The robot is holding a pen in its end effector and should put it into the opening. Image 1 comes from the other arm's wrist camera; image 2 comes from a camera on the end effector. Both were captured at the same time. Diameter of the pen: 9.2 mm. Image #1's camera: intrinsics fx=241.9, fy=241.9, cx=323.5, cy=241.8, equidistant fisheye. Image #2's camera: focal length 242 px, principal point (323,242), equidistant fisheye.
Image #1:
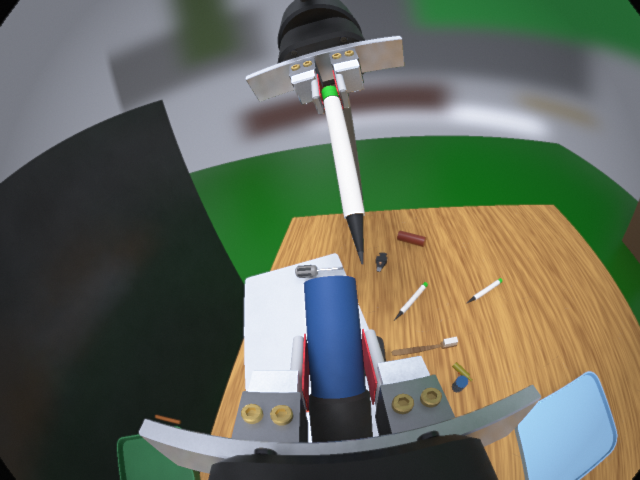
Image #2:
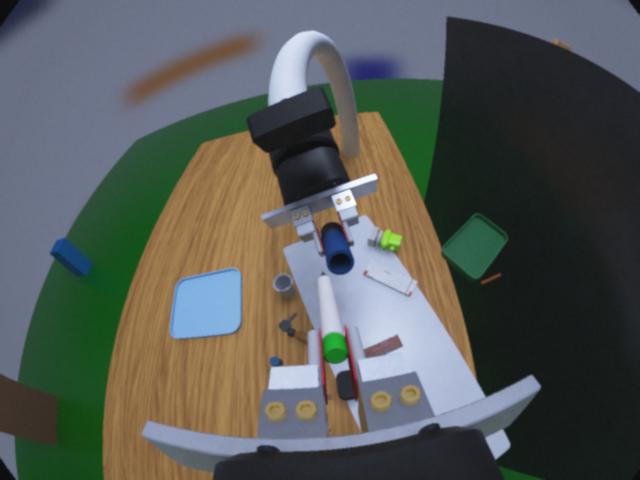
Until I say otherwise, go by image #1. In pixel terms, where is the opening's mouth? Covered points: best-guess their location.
(329,282)
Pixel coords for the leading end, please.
(362,264)
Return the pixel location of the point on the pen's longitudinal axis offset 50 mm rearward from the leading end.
(344,159)
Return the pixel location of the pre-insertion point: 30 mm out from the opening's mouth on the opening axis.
(324,216)
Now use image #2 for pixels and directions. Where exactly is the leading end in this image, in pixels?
(322,272)
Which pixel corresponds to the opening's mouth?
(340,262)
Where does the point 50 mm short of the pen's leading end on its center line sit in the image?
(327,300)
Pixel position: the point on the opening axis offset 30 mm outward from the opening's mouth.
(346,283)
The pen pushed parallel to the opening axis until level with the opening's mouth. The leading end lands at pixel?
(322,268)
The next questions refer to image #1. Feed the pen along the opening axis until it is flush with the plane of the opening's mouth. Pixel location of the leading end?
(364,278)
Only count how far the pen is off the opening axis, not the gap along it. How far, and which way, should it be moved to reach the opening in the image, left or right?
14.3 mm left
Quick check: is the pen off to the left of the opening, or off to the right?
It's off to the right.
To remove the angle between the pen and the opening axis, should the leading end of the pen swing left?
Yes
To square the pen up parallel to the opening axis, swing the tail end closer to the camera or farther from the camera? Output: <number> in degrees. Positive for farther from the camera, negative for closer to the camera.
10
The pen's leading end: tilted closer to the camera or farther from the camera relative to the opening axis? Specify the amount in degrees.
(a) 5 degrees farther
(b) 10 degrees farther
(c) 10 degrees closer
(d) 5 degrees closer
b
